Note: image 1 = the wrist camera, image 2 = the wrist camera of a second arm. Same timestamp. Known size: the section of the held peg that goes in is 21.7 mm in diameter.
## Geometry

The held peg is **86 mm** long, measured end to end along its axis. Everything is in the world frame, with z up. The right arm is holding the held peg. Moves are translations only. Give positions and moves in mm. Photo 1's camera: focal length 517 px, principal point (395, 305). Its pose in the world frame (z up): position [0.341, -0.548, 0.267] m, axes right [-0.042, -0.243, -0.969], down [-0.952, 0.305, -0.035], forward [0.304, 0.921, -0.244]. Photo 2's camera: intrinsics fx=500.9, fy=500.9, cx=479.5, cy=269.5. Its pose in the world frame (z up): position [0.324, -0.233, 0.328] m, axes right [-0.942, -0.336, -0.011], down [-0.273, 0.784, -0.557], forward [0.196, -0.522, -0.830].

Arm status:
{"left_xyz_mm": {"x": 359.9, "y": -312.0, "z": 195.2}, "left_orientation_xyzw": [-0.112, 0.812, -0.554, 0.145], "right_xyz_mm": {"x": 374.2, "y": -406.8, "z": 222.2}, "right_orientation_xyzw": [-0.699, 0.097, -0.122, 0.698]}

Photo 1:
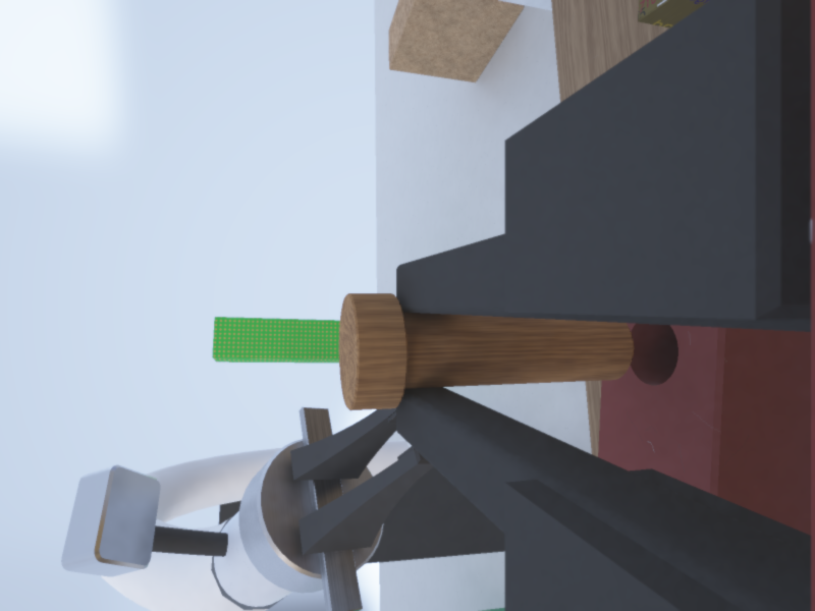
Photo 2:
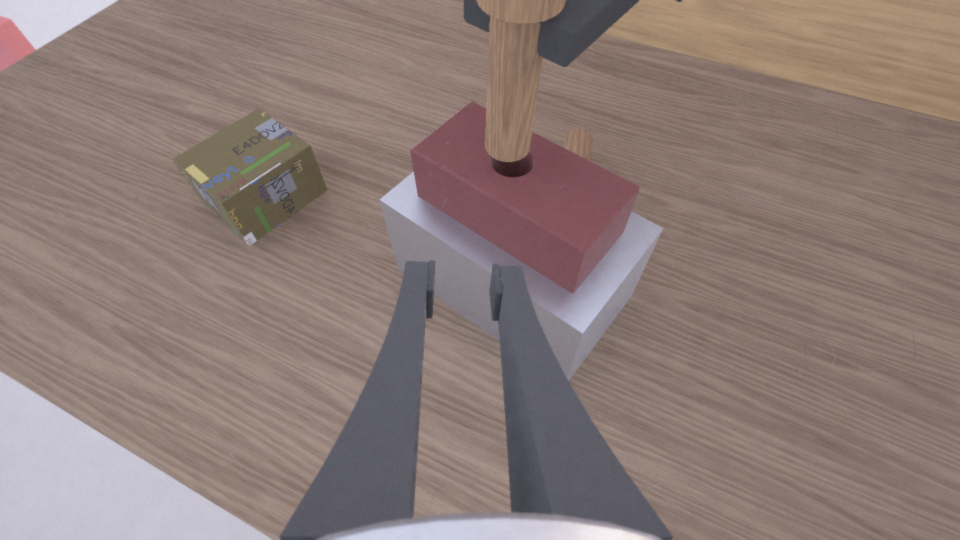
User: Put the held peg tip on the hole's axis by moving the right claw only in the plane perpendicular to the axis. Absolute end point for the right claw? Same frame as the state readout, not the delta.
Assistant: {"x": 372.1, "y": -410.0, "z": 222.2}

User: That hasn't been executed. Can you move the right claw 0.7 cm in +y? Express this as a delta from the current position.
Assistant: {"x": 0.0, "y": 7.0, "z": 0.0}

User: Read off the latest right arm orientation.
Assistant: [-0.699, 0.097, -0.122, 0.698]
